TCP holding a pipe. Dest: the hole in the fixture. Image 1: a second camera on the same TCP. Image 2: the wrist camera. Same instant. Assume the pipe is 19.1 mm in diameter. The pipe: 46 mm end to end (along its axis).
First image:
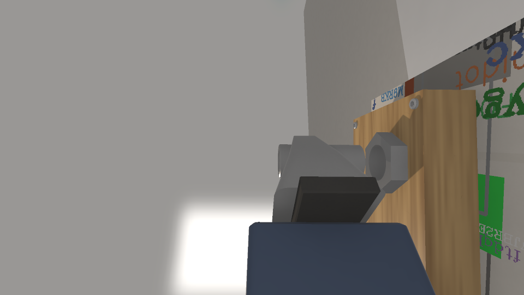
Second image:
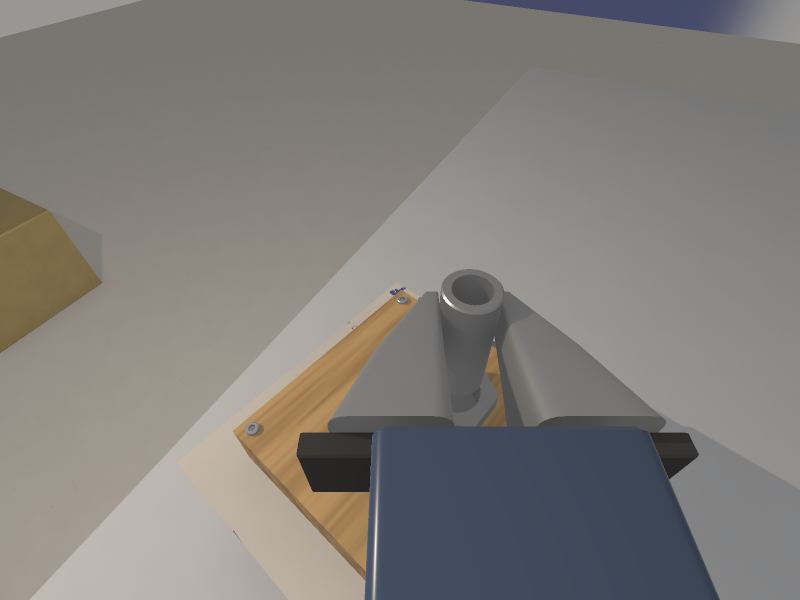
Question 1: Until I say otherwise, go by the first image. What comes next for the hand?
It's lined up and straight, so push it straight in.
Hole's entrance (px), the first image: x=376, y=162
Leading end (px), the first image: x=358, y=161
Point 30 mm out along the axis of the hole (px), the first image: x=324, y=162
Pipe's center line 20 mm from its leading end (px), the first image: x=323, y=161
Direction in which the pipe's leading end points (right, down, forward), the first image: [1.00, 0.01, 0.01]
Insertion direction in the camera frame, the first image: [1.00, 0.01, 0.01]
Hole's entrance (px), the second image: x=454, y=389
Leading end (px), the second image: x=457, y=373
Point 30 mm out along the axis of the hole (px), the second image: x=462, y=343
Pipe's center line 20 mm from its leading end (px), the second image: x=463, y=341
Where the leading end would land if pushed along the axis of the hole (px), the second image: x=455, y=388
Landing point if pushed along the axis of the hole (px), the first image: x=376, y=161
